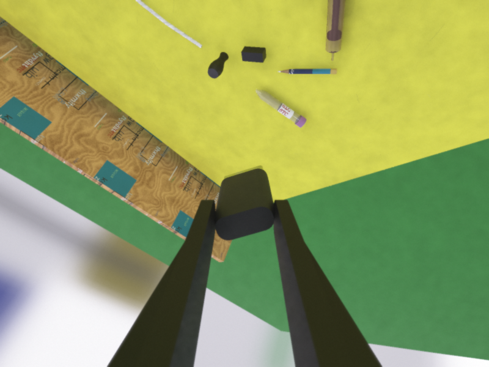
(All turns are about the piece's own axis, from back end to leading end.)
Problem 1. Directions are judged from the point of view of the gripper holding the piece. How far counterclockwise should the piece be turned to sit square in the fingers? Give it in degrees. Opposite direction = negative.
-18
